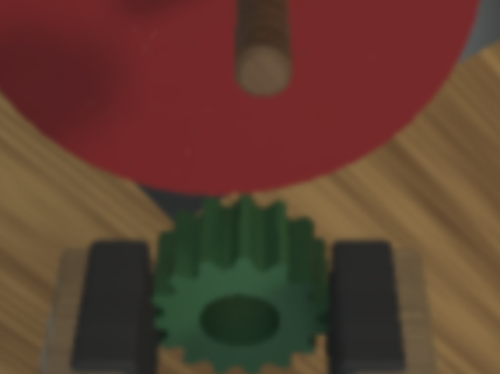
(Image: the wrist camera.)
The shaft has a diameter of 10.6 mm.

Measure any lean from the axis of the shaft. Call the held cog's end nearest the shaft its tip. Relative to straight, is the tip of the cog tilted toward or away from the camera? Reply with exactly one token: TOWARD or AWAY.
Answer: TOWARD

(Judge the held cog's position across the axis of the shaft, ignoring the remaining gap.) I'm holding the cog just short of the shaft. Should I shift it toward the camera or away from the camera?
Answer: I should shift it toward the camera.

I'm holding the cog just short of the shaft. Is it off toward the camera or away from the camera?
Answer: It's off away from the camera.

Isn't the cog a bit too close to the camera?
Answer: No

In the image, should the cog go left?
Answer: No

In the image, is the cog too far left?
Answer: Yes
